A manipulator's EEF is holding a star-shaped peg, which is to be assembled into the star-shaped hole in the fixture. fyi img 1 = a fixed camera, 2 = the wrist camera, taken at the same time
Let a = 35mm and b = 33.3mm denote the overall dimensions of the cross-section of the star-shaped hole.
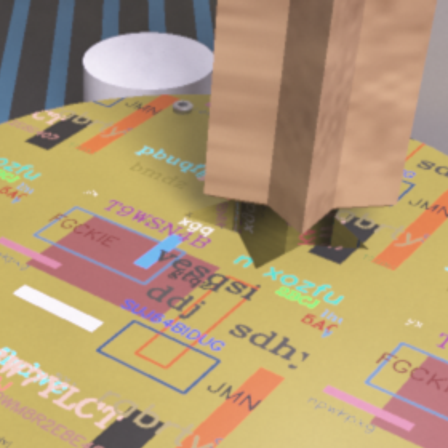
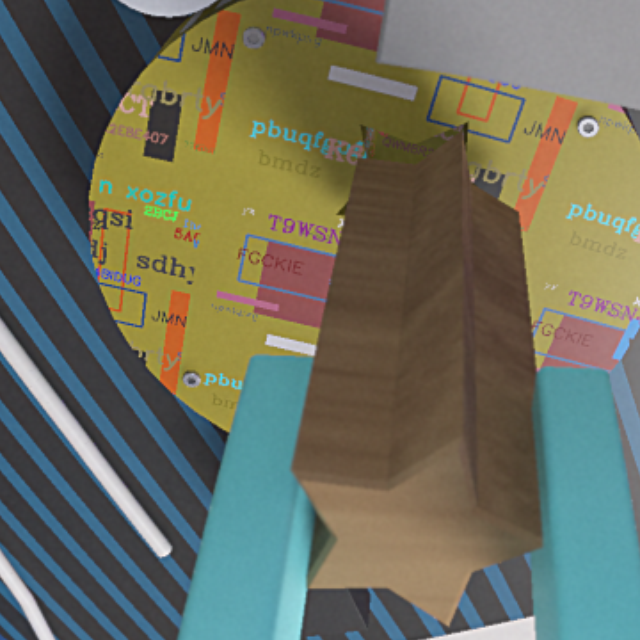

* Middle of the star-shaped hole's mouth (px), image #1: [280, 215]
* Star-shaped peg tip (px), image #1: [298, 188]
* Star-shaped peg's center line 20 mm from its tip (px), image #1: [311, 83]
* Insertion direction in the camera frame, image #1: [0.02, 0.76, 0.65]
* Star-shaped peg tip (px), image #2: [430, 205]
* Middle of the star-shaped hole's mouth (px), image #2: [417, 188]
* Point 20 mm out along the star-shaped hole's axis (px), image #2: [414, 236]
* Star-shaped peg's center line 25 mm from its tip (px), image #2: [426, 267]
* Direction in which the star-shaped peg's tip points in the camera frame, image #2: [0.04, -0.63, 0.78]
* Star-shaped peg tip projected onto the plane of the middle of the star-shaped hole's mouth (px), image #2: [431, 190]
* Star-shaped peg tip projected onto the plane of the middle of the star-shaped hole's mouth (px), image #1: [294, 219]
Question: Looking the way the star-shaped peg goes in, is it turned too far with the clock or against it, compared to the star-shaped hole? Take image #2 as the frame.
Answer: Against it
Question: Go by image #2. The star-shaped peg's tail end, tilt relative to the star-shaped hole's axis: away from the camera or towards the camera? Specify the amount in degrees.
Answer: 2° towards
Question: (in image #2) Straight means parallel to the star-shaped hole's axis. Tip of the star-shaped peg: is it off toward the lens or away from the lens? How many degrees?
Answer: Away from the lens, 2°
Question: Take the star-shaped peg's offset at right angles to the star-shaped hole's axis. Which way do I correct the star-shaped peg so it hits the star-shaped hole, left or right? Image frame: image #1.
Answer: left
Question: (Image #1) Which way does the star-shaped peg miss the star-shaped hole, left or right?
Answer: right
